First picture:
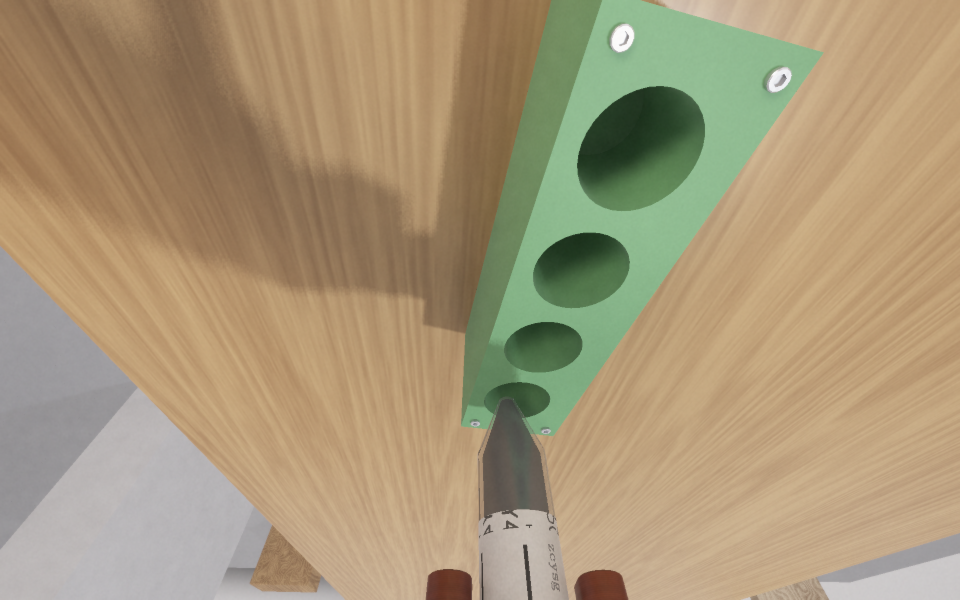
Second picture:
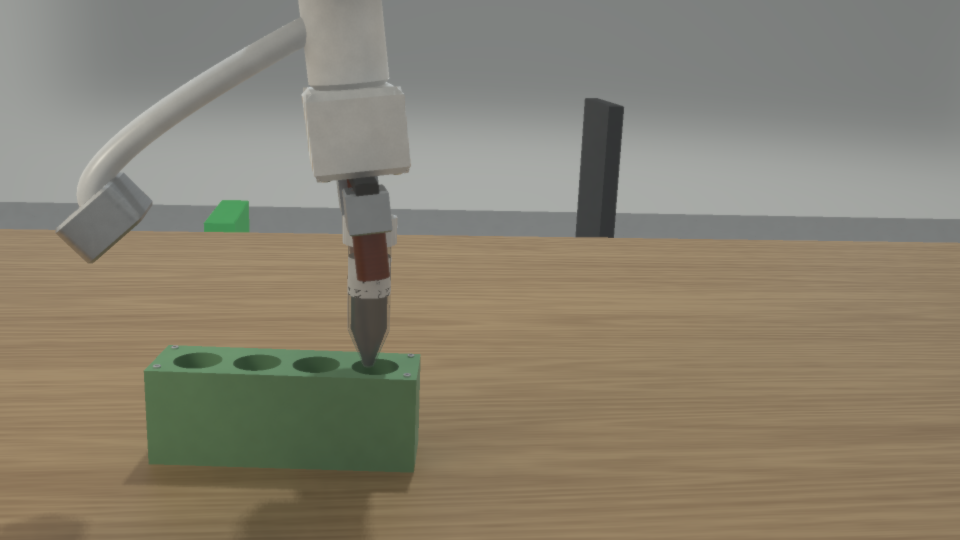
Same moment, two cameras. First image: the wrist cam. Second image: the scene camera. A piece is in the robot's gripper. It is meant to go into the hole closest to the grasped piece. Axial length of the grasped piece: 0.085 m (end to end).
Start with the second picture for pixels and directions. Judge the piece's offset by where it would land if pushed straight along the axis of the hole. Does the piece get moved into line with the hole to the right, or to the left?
right
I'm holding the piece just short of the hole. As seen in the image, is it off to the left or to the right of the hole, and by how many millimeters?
To the left, 3.9 mm
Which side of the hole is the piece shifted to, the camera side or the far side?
The camera side, 5.0 mm.
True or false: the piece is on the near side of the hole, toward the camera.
True
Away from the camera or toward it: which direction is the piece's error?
Toward the camera.
